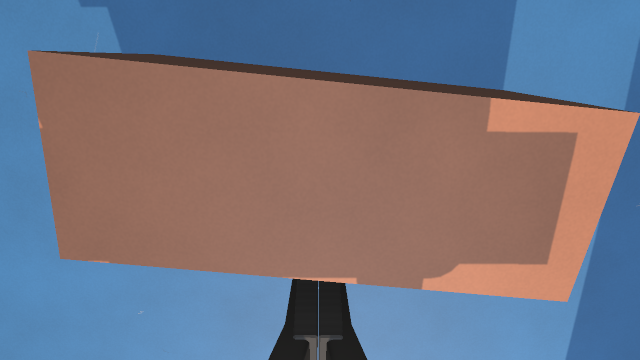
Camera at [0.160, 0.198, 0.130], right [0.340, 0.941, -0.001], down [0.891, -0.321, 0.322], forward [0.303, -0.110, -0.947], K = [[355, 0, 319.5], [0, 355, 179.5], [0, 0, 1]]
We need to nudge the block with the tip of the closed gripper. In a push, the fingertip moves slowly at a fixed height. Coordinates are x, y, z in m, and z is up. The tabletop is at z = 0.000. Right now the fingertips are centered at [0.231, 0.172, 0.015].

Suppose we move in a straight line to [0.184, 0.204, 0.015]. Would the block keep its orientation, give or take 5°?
No.

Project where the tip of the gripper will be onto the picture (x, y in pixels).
[362, 124]

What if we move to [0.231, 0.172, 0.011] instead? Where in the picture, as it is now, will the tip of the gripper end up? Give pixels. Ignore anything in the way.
[318, 263]

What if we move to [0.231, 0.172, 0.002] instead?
[318, 251]

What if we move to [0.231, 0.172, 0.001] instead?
[318, 251]

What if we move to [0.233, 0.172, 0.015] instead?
[320, 276]
